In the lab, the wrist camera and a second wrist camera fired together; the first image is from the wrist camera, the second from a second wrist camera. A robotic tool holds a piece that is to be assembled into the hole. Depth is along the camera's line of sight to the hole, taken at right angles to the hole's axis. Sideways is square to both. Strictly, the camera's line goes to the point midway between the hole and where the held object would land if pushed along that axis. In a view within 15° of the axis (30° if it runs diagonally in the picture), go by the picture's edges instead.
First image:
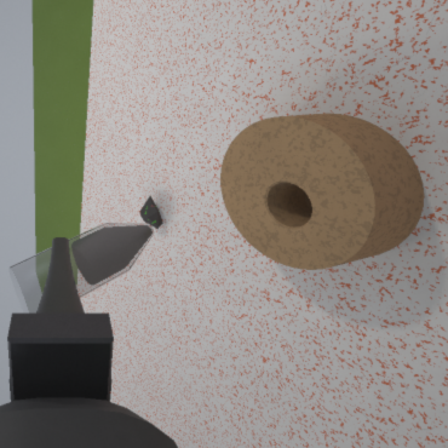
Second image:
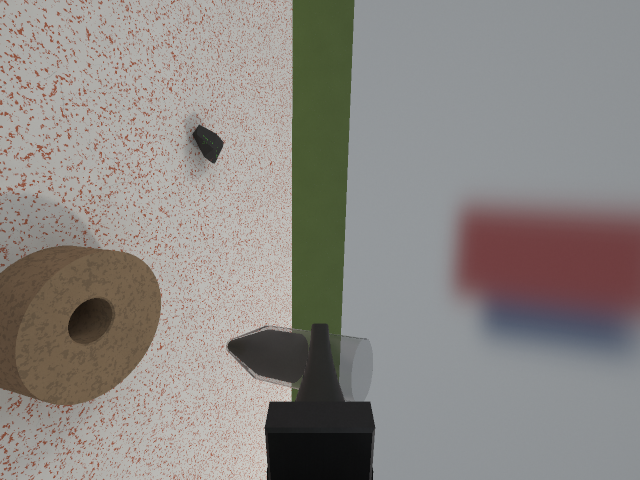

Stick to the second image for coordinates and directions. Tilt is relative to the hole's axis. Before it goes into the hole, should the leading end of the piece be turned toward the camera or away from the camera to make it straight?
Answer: toward

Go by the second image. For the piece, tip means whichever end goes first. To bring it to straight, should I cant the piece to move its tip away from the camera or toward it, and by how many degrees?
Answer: Tip toward the camera, 14.1°

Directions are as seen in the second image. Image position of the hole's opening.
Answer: (93, 320)

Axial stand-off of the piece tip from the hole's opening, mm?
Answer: 91 mm

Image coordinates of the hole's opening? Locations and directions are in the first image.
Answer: (286, 204)

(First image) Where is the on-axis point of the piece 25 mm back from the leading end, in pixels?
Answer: (109, 249)

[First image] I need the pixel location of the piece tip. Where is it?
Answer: (150, 229)

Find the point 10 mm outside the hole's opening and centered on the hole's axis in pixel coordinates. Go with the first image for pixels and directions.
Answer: (273, 207)

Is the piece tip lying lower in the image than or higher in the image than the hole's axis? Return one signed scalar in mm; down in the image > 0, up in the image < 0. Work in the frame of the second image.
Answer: -1

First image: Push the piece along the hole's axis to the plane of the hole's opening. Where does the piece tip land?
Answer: (284, 205)

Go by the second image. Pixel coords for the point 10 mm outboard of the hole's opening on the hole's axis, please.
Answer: (106, 323)

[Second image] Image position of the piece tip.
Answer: (230, 345)

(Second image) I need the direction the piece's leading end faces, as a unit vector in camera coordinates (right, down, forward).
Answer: [-0.88, 0.02, 0.47]

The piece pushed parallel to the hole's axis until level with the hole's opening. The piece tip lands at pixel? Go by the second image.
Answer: (94, 318)

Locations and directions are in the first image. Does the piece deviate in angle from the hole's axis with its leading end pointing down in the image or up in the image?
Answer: Up

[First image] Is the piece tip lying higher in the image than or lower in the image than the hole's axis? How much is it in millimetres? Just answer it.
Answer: 0 mm
